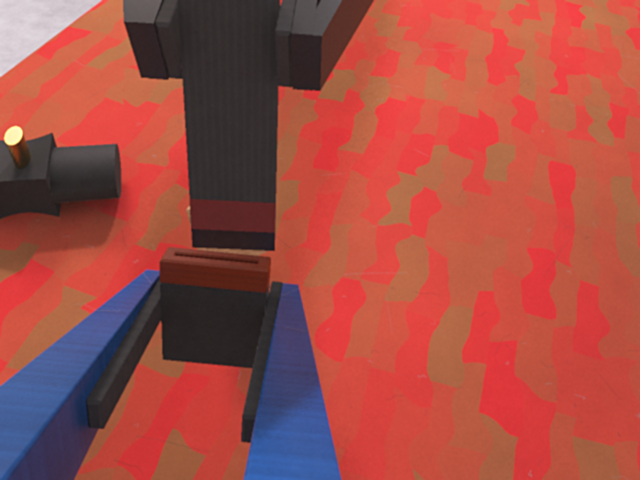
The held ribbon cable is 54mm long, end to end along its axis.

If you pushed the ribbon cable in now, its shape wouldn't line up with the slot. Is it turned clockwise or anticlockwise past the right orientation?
It's turned anticlockwise past it.

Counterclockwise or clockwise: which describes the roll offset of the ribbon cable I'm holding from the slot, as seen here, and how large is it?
Counterclockwise, 2.8°.

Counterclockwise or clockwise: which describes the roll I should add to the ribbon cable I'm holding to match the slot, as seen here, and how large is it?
Clockwise, 2.8°.

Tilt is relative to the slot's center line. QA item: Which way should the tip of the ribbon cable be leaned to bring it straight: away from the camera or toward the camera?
The tip should be leaned 2.7° toward the camera.

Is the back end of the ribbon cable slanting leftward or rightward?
It slants leftward.

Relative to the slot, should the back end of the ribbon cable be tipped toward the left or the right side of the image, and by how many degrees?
Toward the right side, 2.6 degrees

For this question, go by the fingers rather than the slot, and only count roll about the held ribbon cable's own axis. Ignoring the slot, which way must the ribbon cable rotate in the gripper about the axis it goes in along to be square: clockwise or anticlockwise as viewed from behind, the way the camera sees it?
clockwise

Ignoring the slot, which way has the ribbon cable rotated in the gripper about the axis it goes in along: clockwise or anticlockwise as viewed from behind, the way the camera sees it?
anticlockwise

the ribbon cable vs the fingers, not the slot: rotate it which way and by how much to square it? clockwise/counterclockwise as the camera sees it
clockwise, 4.6°

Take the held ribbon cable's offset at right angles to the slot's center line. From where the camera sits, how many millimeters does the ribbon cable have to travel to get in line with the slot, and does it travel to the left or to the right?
3.2 mm, to the left

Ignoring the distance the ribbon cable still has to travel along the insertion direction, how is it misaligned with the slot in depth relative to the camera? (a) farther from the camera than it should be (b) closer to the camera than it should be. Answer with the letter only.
b

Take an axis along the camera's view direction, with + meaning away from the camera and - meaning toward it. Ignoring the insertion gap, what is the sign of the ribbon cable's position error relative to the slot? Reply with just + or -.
-

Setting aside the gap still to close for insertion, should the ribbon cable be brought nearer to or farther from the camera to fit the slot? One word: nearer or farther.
farther
